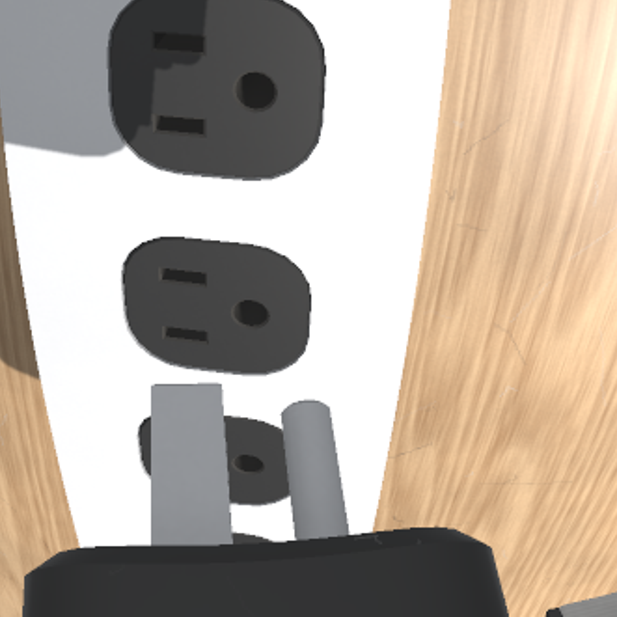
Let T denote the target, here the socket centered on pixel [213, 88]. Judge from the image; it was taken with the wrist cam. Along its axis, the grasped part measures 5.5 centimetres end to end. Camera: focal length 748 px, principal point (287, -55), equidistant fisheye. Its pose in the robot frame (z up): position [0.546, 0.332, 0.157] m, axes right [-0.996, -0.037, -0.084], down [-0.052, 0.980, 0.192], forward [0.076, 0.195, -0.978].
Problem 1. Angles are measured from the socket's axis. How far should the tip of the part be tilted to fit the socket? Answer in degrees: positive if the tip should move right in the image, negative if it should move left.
+15°
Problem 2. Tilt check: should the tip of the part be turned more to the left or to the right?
right
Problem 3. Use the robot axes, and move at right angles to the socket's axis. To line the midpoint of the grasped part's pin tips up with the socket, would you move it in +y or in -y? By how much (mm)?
16 mm -y
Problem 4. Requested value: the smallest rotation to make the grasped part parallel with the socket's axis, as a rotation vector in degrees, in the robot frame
[18, 11, 0]
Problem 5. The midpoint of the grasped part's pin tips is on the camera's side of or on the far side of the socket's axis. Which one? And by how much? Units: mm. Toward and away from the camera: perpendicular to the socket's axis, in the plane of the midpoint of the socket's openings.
13 mm to the far side
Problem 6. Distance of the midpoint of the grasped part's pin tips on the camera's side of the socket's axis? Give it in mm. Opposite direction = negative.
-13
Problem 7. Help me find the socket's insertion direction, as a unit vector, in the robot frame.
[0.00, 0.00, -1.00]
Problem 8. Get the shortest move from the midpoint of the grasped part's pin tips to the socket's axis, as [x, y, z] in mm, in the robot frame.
[10.7, -15.8, 0.0]
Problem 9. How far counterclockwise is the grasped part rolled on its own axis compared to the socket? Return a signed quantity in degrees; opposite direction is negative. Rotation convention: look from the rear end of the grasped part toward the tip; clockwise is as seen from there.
0
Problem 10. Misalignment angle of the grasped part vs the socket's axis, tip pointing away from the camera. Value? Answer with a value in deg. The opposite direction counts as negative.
-15
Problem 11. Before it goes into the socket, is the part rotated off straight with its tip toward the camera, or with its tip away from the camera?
It's rotated with its tip toward the camera.
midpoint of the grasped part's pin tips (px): (244, 411)
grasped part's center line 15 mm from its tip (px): (256, 554)
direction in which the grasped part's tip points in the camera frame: [-0.10, -0.49, 0.86]
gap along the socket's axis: 45 mm
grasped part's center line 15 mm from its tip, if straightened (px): (221, 532)
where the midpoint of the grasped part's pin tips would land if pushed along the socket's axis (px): (284, 191)
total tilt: 21 degrees
